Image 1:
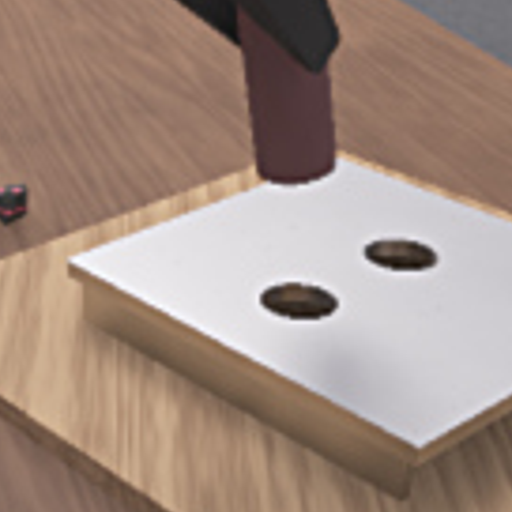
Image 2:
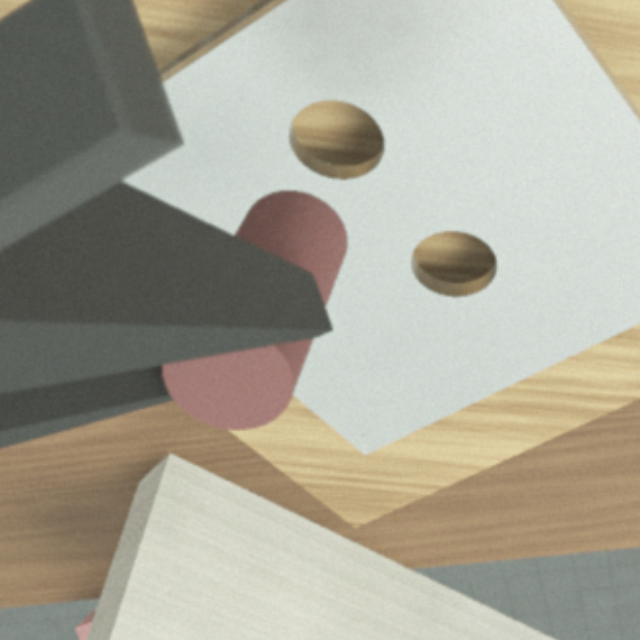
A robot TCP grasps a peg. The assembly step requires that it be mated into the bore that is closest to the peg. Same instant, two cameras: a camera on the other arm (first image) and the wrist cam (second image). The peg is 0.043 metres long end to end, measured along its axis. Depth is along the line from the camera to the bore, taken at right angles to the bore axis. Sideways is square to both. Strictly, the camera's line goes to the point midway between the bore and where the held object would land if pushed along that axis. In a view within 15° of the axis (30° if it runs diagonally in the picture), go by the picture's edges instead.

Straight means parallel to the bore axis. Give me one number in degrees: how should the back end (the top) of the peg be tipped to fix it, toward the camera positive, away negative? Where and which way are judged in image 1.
-5°

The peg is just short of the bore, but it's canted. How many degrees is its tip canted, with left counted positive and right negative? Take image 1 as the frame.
-10°

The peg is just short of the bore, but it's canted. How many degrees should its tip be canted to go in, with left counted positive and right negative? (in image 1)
+10°

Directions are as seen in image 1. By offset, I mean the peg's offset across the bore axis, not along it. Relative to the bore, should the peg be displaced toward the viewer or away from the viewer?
Away from the viewer

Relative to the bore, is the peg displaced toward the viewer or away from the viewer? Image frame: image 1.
Toward the viewer

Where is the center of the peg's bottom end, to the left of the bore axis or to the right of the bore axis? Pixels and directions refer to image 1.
left
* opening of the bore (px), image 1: x=298, y=301
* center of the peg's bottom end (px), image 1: x=296, y=166
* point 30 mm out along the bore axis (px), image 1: x=310, y=185
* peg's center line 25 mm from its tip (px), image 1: x=285, y=63
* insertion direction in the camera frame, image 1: [0.02, 0.87, 0.49]
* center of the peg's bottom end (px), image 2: x=295, y=237
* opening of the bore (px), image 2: x=337, y=141
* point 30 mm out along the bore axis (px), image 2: x=314, y=234
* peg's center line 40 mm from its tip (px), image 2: x=234, y=366
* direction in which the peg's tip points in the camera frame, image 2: [-0.01, -0.51, 0.86]
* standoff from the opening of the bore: 35.7 mm
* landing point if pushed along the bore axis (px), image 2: x=325, y=123
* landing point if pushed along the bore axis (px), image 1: x=283, y=305
